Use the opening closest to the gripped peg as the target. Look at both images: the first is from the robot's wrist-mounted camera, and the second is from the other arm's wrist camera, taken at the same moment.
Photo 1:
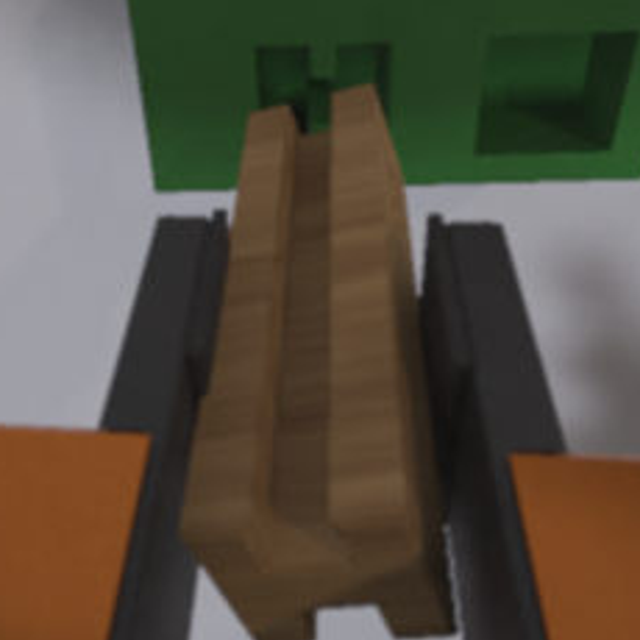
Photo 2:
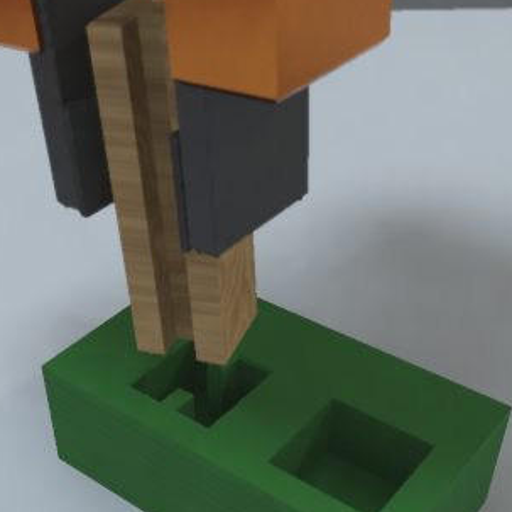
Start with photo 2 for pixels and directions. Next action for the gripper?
Swing the gripped peg's tail end 3° right and 3° toward the camera, pivoting on its tip. Turn it 17° clockwise, as seen from its tail end. Then guide it straight in.
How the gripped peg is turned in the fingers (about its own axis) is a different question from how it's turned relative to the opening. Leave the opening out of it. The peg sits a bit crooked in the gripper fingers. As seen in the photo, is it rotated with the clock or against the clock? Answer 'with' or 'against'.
against
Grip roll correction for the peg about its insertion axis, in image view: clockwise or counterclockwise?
clockwise
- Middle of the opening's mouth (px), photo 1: (322, 103)
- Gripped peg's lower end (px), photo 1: (328, 146)
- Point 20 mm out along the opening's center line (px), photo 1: (333, 199)
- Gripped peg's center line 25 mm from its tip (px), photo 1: (326, 298)
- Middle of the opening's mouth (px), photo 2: (200, 377)
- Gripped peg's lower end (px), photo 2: (198, 333)
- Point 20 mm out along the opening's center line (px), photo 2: (197, 281)
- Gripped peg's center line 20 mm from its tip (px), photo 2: (187, 225)
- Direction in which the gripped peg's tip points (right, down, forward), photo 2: [0.08, 0.78, 0.62]
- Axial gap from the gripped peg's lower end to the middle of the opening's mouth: 9.8 mm
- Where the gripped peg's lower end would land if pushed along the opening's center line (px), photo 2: (200, 378)
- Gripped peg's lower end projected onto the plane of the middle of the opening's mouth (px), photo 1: (323, 104)
